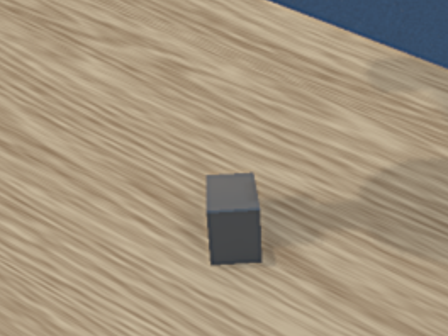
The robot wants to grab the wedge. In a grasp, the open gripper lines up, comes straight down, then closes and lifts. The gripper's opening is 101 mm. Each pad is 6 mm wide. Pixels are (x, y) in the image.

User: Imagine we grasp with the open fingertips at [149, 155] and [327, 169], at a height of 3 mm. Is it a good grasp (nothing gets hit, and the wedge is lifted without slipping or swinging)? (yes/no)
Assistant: no
